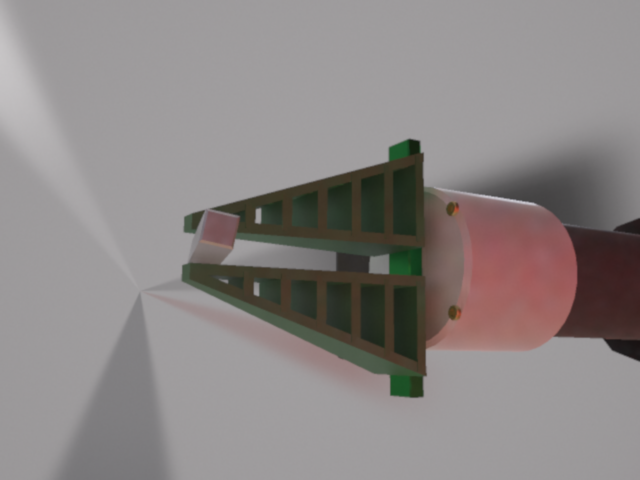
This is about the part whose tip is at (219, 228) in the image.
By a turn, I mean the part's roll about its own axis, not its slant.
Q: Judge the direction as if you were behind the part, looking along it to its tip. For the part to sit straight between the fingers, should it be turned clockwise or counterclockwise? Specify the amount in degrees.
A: Clockwise, 10°
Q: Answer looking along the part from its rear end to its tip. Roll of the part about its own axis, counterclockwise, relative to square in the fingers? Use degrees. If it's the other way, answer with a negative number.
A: 10
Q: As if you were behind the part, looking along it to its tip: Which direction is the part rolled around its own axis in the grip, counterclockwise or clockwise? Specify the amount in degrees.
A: Counterclockwise, 10°
